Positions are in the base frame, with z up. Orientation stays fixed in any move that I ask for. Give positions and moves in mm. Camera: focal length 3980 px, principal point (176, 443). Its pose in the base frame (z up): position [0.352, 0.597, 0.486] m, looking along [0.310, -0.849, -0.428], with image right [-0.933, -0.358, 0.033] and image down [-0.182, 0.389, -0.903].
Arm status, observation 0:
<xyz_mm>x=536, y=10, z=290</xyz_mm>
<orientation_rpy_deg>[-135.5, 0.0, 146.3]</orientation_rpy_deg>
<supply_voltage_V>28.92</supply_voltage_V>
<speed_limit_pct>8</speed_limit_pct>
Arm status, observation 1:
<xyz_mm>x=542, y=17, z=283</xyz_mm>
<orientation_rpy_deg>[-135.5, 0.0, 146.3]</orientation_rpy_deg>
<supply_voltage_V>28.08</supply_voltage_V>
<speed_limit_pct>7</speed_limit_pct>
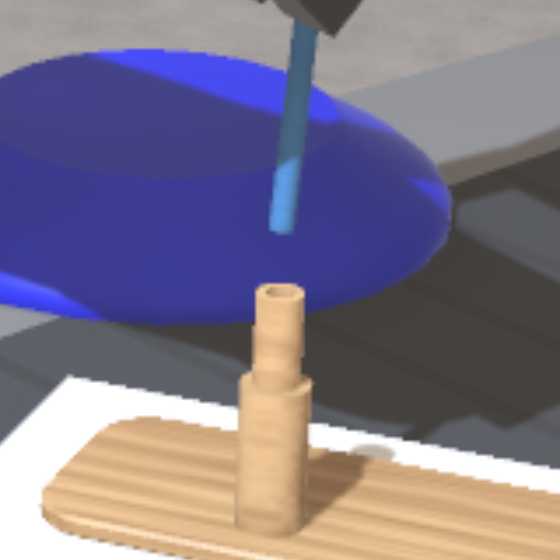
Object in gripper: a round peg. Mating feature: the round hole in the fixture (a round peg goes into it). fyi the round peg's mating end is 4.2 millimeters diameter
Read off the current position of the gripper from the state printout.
x=542, y=17, z=283

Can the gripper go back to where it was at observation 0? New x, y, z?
x=536, y=10, z=290
